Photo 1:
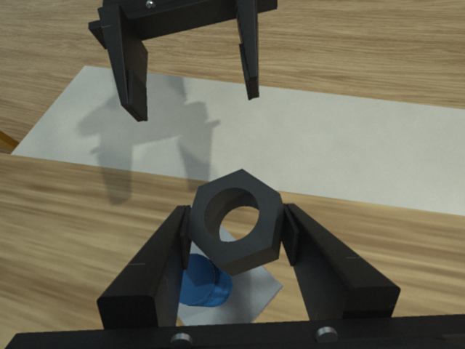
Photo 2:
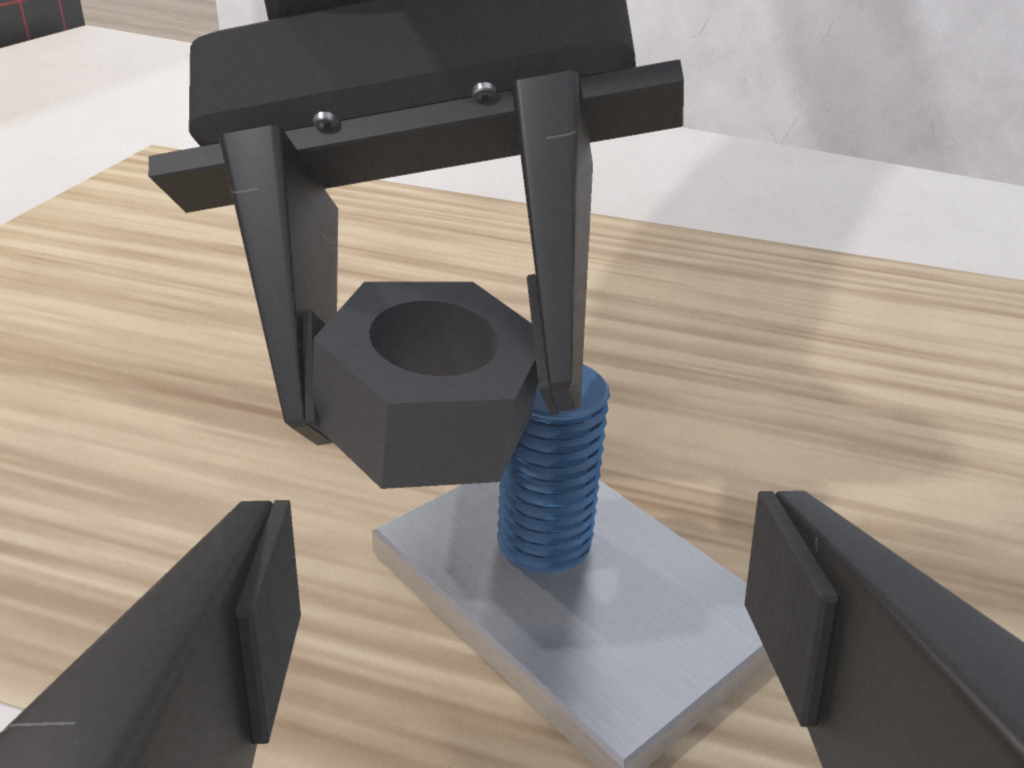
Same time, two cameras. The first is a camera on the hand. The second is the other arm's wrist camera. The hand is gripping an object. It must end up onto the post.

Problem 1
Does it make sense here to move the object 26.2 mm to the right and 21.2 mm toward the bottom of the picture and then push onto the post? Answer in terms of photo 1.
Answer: Not yet. That move goes the wrong way. Swing the object's back end 6 degrees to the right and 3 degrees toward the bottom of the picture, pivoting on its leading end. Shift the object 26.2 mm to the left and 21.2 mm toward the bottom of the picture. Then slide it straight on.
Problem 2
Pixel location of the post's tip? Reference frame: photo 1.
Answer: [190, 277]
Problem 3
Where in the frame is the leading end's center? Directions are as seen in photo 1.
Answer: [242, 229]
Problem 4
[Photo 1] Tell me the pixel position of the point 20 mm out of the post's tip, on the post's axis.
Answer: [174, 272]
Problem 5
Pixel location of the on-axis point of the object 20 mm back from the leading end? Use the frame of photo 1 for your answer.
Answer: [231, 213]
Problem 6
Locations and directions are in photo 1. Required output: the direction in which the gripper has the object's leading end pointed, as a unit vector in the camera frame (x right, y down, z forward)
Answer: [0.29, 0.51, 0.81]
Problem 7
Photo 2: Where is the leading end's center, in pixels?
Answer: [425, 419]
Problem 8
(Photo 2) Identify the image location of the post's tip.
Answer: [556, 384]
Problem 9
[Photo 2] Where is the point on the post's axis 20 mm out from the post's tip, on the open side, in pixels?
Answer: [562, 304]
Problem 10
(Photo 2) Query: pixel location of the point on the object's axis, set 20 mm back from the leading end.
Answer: [434, 338]
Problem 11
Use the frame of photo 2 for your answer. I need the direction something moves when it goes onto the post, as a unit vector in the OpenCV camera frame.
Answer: [-0.04, 0.83, 0.55]
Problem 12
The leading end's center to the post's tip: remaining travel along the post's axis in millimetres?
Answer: 3.7 mm
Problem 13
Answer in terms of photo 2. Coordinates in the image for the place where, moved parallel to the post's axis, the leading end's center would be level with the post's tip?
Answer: [425, 434]
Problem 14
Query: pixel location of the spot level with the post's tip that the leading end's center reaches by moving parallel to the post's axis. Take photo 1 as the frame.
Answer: [244, 231]
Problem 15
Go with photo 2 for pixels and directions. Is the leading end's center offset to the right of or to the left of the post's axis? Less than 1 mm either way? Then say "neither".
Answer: left
